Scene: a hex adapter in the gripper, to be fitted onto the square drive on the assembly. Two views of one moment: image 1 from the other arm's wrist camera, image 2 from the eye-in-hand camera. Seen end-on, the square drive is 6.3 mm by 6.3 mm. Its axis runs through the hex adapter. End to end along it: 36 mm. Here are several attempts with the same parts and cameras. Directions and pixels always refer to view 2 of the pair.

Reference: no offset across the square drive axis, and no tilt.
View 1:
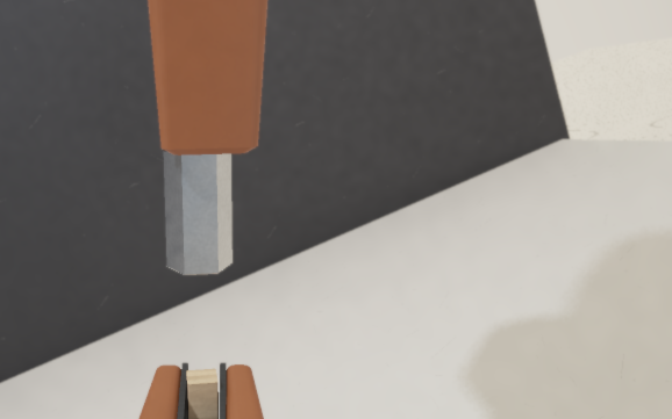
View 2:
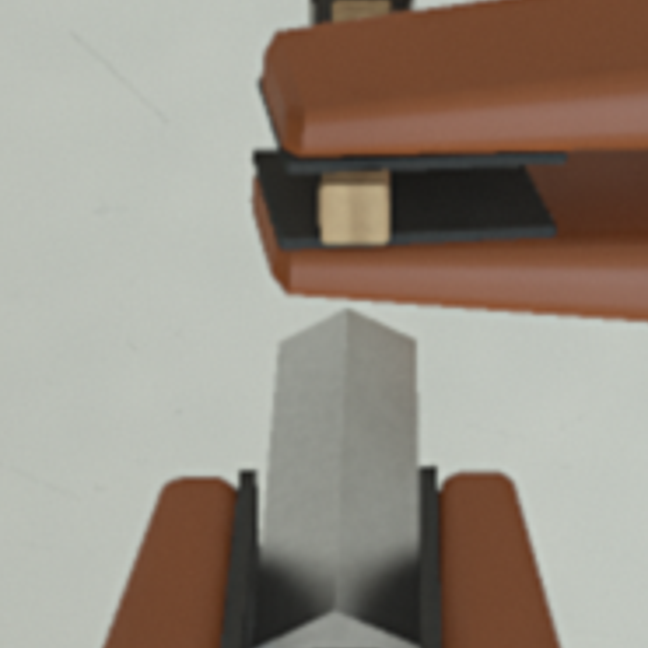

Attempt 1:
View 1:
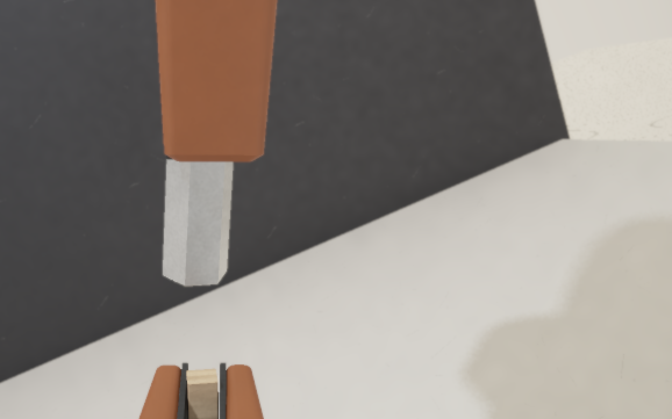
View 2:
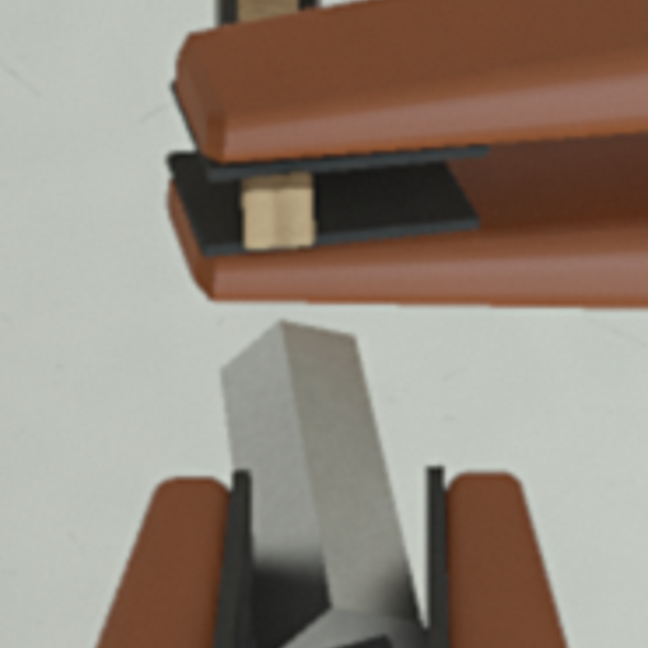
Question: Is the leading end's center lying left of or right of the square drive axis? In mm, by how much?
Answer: 0.6 mm right

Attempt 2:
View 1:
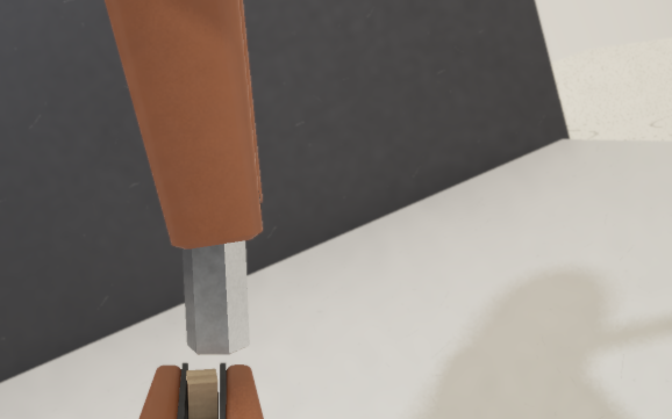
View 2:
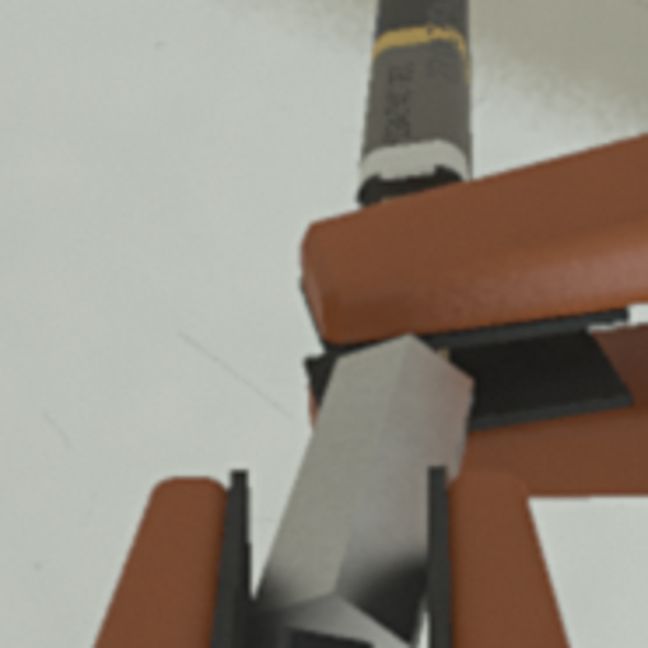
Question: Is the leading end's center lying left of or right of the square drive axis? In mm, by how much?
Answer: 0.5 mm left
